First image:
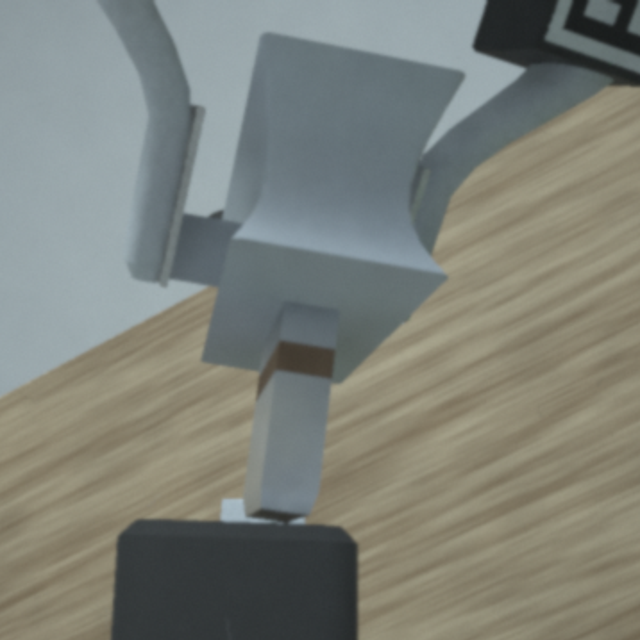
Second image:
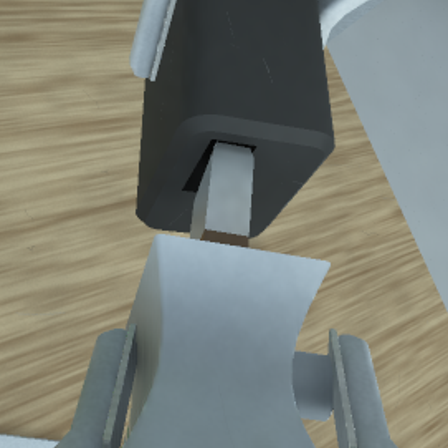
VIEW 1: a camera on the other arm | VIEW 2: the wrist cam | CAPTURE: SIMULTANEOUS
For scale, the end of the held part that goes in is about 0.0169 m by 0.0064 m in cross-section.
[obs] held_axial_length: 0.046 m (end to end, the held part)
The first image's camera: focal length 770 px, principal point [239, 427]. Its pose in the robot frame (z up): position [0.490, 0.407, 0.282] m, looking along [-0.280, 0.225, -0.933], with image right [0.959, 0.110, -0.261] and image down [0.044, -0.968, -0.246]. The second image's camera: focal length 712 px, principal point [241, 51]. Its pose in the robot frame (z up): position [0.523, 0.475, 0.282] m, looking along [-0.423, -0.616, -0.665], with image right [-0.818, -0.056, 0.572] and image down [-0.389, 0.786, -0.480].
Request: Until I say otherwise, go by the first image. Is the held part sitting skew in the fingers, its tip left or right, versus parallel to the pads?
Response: left

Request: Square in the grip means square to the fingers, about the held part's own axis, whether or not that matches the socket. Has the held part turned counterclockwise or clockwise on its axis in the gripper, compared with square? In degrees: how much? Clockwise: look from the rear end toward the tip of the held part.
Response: clockwise, 12 degrees

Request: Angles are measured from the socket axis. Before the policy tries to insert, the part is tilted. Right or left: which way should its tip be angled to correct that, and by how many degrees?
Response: Right, 6 degrees

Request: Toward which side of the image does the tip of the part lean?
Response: Left

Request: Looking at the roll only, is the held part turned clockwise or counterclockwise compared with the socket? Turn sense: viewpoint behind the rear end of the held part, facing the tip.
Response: counterclockwise

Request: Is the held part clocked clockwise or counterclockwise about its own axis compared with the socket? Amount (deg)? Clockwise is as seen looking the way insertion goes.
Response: counterclockwise, 6 degrees

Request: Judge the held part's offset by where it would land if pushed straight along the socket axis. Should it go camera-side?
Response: No.

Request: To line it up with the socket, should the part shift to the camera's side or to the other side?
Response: the other side
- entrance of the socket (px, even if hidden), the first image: [273, 530]
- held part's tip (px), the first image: [274, 516]
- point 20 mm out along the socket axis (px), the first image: [277, 372]
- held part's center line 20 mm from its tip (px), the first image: [295, 355]
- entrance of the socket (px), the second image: [217, 169]
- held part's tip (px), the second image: [223, 167]
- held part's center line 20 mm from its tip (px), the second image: [212, 286]
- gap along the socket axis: 1.4 mm
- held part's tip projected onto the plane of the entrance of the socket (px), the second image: [223, 160]
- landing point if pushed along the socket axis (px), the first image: [274, 528]
